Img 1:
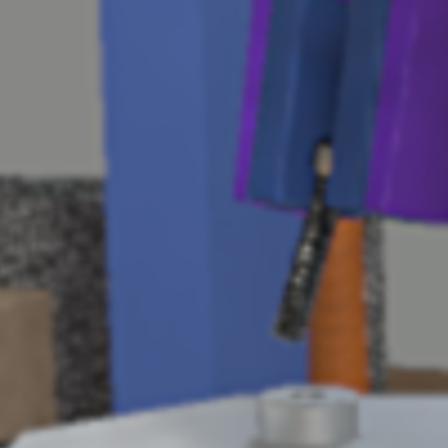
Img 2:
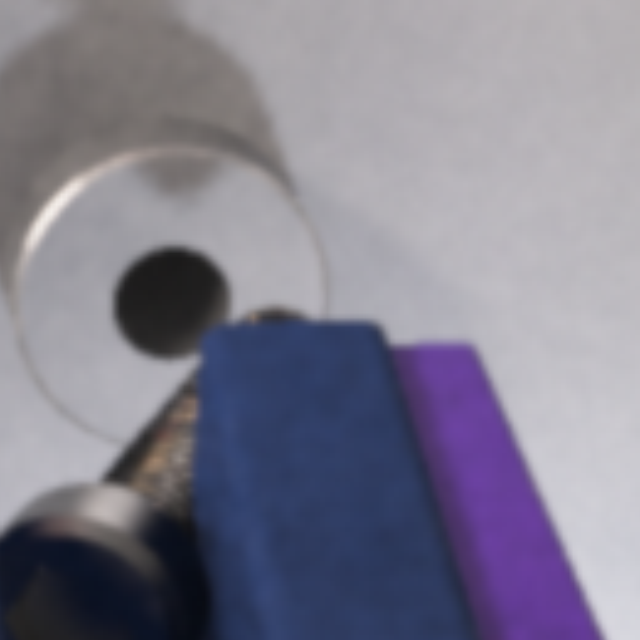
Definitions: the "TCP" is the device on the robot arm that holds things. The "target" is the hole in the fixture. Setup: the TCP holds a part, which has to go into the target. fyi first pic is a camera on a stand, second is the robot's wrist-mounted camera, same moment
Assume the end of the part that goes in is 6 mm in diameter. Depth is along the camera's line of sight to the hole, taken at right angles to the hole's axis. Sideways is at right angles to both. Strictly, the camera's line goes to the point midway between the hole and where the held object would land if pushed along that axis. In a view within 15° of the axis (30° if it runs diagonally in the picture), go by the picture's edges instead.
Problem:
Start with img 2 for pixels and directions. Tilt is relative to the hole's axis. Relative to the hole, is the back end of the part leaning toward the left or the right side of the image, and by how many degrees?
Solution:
Toward the left side, 20 degrees
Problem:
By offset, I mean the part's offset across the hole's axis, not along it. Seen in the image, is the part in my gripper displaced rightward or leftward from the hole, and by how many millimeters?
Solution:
Rightward, 3.9 mm
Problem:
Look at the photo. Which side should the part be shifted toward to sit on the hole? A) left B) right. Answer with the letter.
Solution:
A
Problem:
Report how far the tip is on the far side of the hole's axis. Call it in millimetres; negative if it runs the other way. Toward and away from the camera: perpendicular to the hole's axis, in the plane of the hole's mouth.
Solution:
+1.8
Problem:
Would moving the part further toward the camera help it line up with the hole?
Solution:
Yes
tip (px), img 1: (287, 335)
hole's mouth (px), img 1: (307, 395)
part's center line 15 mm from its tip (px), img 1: (310, 257)
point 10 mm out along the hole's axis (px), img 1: (306, 337)
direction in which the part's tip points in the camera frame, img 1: [-0.21, 0.90, 0.37]
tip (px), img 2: (279, 360)
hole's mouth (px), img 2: (172, 303)
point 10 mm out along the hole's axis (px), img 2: (194, 360)
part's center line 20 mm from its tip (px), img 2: (173, 495)
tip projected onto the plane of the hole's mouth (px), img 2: (252, 304)
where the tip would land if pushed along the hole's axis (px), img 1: (288, 392)
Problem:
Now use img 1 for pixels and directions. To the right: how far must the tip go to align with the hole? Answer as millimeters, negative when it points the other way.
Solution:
+3.2
